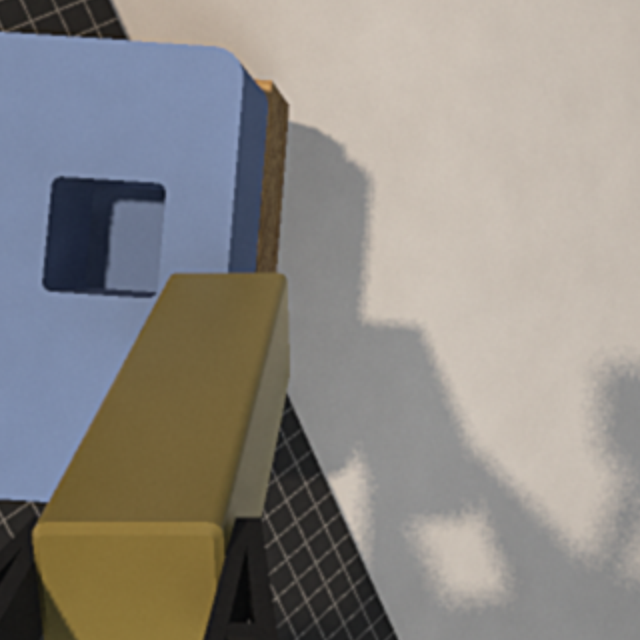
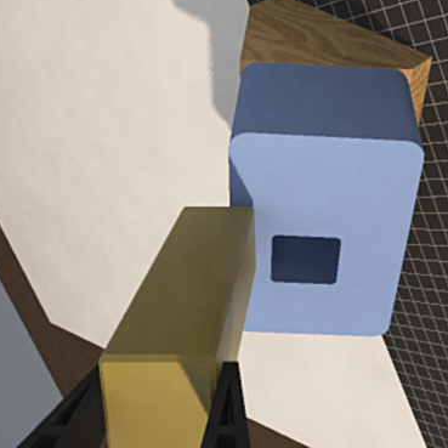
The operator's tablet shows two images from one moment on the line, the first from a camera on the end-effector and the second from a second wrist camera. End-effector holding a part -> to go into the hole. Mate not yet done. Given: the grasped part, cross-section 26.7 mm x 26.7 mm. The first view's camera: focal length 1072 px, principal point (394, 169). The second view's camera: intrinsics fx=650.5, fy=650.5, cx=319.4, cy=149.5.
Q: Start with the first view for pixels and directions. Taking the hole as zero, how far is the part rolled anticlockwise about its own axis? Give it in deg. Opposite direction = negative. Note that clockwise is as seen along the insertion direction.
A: +4
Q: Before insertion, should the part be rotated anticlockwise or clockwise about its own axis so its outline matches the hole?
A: clockwise
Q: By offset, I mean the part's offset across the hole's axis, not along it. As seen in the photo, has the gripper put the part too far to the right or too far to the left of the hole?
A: It has put it too far to the right.
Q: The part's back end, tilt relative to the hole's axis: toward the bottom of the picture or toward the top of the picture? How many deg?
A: 21° down
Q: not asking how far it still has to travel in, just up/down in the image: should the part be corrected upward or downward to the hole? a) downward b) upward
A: b
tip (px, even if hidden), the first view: (230, 325)
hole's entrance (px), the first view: (104, 237)
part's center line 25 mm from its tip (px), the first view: (212, 376)
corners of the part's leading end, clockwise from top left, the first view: (174, 275), (282, 275), (285, 374), (180, 374)
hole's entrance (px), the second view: (305, 260)
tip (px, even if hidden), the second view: (219, 238)
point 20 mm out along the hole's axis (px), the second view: (304, 299)
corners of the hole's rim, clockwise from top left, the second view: (271, 234), (341, 237), (336, 284), (270, 281)
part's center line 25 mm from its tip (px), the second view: (208, 268)
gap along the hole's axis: 7.8 mm
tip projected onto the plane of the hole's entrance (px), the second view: (222, 224)
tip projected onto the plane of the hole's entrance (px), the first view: (235, 323)
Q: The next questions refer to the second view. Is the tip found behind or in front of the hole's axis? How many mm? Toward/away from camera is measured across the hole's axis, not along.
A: 16.6 mm in front
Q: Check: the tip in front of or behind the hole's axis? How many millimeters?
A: 16.6 mm in front
